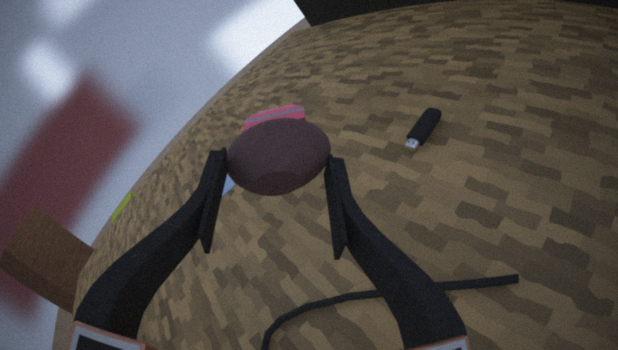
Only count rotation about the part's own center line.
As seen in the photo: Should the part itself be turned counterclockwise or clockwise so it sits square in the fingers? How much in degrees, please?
17.8° clockwise
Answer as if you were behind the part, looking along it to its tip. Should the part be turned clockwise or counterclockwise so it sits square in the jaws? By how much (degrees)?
17.8° clockwise
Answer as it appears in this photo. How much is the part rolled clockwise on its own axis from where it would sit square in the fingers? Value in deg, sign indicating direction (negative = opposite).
-17.8
